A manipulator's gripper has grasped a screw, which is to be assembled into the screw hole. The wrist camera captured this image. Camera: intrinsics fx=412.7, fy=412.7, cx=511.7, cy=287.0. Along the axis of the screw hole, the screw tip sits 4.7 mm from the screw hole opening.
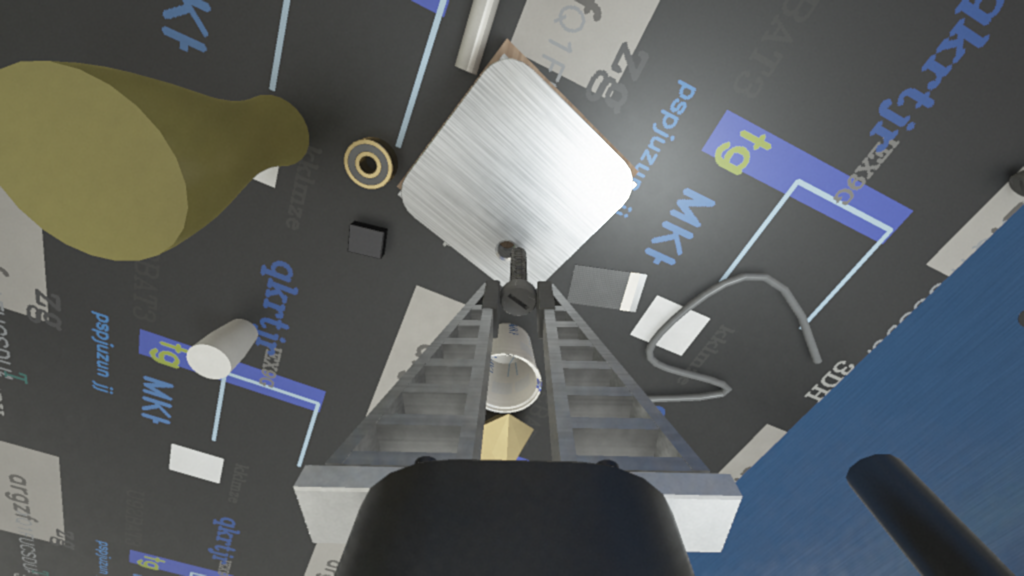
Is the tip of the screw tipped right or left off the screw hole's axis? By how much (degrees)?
left, 0.7 deg
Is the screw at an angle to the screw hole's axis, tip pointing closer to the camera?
yes
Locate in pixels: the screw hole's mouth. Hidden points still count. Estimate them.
(506, 250)
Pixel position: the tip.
(518, 253)
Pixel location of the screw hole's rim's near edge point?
(506, 241)
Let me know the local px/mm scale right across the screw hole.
2.0
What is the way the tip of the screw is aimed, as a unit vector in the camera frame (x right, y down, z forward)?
[0.01, -0.54, 0.84]
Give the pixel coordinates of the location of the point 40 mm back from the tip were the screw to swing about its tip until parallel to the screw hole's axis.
(517, 291)
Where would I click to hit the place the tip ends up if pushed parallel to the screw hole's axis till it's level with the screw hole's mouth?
(518, 250)
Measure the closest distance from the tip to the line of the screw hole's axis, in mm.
6.1 mm
